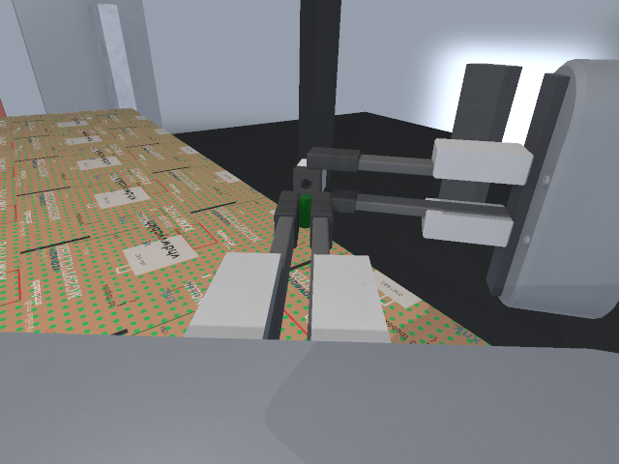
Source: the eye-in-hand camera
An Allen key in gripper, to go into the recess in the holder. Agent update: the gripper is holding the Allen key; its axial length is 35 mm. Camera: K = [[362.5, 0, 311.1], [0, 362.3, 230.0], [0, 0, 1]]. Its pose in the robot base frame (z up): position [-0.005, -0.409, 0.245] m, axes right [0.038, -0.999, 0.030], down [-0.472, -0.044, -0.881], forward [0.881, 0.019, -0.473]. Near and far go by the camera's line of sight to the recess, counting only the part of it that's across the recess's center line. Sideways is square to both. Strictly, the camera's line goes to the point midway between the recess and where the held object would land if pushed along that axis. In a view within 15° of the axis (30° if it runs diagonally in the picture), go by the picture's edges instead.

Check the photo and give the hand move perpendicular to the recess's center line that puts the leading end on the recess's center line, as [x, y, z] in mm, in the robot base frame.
[0.8, 4.9, 0.1]
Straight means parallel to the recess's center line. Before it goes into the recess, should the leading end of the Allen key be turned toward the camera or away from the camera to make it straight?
toward
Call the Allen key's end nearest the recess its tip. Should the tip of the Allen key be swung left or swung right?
It should be swung right.
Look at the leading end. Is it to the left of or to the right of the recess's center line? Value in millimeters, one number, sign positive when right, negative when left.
+4.5
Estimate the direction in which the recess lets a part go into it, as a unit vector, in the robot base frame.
[0.99, -0.17, 0.00]
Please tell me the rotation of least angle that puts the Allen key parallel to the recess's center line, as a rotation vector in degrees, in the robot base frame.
[-1, -4, -10]
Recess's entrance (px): (306, 185)
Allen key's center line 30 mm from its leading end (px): (305, 218)
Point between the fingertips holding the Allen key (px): (306, 207)
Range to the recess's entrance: 22.1 cm
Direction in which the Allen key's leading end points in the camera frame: [0.02, -0.40, 0.92]
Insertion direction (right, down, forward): [0.21, -0.46, 0.87]
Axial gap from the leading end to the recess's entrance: 19.3 mm
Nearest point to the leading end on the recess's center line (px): (298, 197)
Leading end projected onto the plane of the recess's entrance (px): (314, 186)
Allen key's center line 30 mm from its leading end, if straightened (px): (294, 221)
